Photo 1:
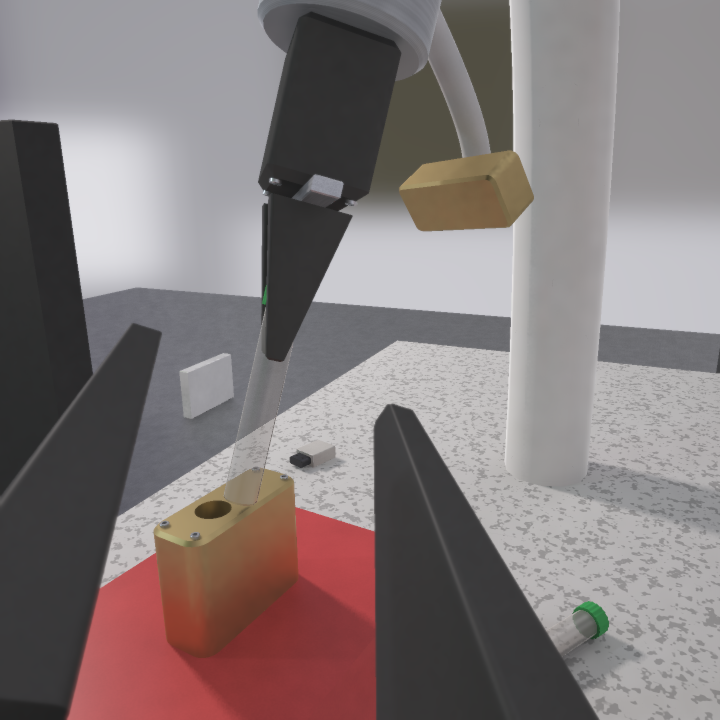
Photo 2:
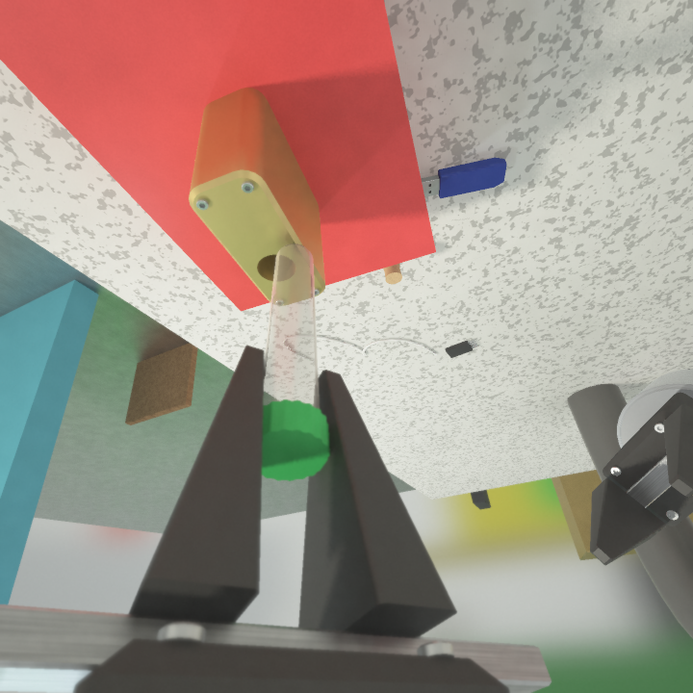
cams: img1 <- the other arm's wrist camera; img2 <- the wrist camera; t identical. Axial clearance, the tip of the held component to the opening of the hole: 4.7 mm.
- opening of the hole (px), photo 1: [213, 509]
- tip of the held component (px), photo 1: [240, 500]
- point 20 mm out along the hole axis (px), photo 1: [209, 467]
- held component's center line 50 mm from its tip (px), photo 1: [265, 388]
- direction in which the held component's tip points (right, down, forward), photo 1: [-0.23, 0.97, 0.06]
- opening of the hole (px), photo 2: [276, 268]
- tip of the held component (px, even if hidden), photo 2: [294, 260]
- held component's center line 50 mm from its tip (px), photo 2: [291, 337]
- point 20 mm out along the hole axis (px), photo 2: [276, 306]
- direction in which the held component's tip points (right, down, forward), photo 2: [-0.08, -0.63, 0.77]
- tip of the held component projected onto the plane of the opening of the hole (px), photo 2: [294, 251]
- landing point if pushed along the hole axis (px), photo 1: [240, 509]

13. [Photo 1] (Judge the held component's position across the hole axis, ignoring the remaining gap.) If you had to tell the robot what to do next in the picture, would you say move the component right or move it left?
I'd say move it left.

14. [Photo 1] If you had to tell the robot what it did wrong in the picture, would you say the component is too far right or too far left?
I'd say it's too far right.

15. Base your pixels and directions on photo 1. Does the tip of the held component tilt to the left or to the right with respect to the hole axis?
left

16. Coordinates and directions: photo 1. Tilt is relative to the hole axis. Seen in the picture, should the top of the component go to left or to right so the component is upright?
left

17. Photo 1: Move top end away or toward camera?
toward

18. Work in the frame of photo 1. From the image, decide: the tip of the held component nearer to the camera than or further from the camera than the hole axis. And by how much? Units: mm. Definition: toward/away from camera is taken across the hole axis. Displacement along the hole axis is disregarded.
nearer, 3.5 mm

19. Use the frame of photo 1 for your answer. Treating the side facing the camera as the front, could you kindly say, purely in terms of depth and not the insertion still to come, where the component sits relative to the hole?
In front of it

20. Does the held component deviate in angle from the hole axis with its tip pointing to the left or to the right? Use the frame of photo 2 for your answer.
right
